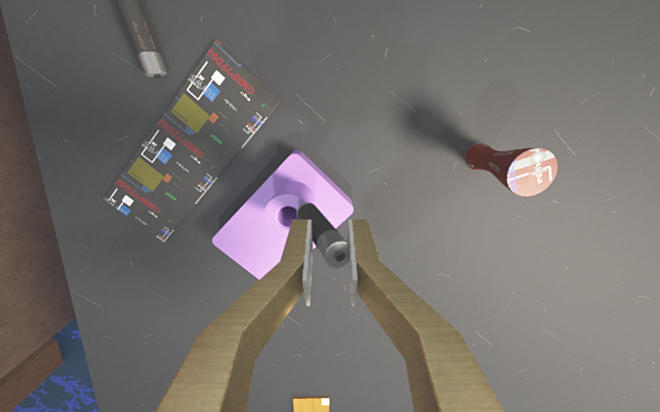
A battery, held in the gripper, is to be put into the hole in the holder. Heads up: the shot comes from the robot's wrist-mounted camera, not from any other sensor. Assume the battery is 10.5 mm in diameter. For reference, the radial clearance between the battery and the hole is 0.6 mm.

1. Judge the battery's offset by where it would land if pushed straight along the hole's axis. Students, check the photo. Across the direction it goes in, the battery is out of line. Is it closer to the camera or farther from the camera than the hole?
Closer
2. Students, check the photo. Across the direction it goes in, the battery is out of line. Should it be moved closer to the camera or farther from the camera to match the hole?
Farther
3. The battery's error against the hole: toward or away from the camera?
Toward
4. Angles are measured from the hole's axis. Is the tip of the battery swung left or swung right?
It's swung left.
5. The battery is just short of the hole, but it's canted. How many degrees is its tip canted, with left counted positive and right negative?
+19°
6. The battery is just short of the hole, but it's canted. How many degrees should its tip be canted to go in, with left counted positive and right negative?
-19°
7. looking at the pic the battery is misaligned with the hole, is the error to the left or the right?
to the right
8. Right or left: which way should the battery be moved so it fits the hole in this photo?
left
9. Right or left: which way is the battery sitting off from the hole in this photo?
right
